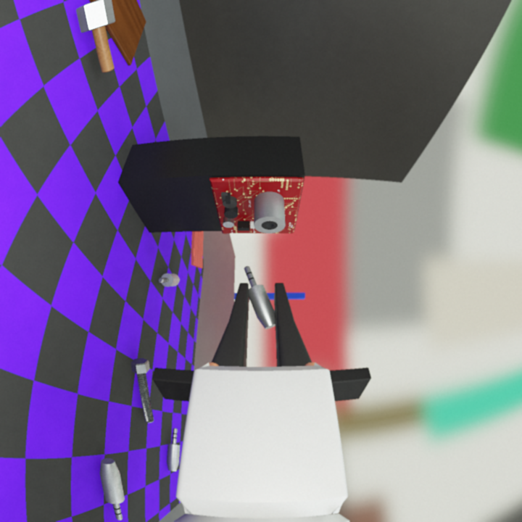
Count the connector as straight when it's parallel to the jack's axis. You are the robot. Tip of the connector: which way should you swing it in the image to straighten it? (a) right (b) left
a
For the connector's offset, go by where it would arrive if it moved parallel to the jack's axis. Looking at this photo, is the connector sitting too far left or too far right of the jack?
It's sitting too far left.
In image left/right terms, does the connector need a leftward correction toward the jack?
No
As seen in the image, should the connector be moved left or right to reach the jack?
Right
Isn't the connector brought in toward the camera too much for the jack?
No
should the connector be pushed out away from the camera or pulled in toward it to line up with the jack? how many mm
pulled in toward the camera, 27 mm
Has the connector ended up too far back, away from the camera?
Yes
